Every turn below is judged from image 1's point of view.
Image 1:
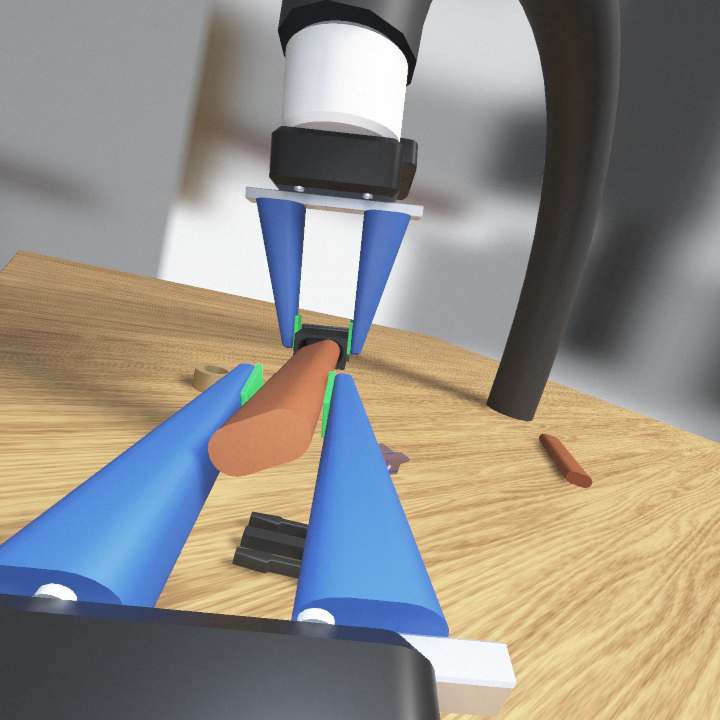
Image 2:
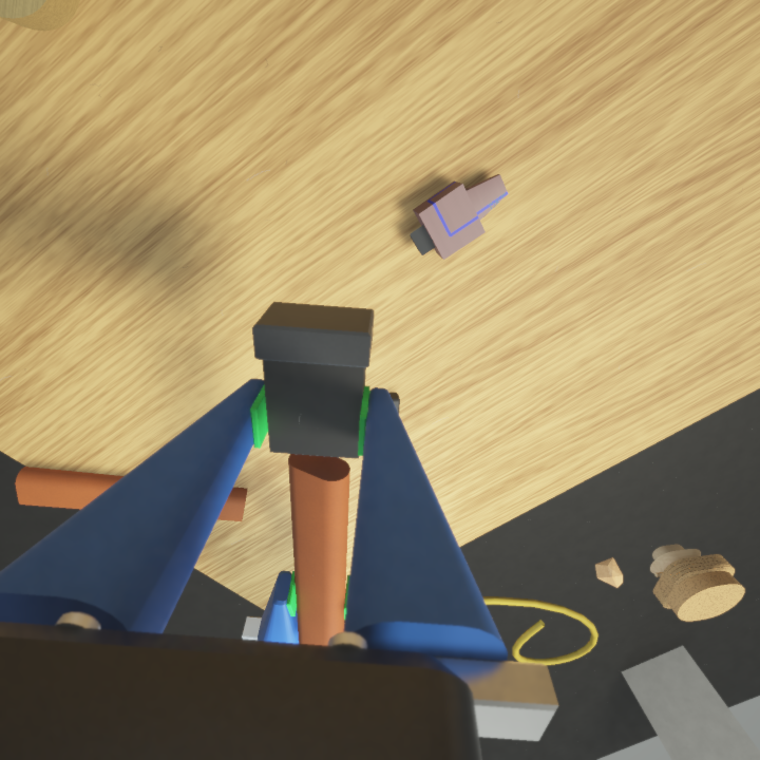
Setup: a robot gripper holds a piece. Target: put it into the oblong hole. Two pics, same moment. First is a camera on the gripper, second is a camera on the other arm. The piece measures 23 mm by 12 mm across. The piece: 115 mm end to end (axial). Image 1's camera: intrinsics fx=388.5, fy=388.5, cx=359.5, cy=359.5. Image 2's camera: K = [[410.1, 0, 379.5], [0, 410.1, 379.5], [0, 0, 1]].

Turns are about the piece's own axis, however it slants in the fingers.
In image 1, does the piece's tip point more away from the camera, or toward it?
away

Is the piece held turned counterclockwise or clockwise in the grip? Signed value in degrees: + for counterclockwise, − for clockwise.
+25
